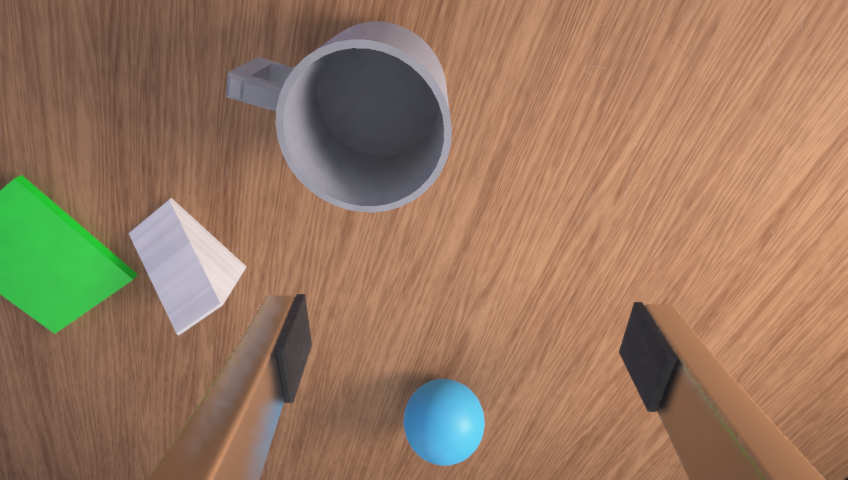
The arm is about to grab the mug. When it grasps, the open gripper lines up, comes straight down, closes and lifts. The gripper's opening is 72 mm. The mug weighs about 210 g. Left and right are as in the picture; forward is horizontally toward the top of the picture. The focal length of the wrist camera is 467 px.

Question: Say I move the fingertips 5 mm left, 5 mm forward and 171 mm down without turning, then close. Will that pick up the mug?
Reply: Yes.

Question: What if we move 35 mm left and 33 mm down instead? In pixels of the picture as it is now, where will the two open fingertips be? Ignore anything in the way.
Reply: [215, 244] and [463, 249]

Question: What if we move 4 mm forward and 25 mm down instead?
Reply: [328, 248] and [595, 254]
